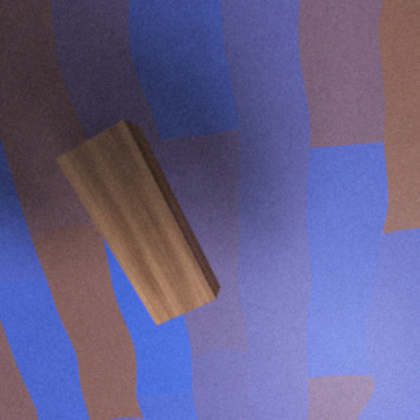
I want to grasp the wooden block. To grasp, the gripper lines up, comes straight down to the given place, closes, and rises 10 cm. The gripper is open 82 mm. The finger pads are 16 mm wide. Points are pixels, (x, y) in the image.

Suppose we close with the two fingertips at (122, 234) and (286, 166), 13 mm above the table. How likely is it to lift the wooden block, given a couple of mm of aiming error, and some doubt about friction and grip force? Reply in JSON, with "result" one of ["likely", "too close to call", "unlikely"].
{"result": "unlikely"}
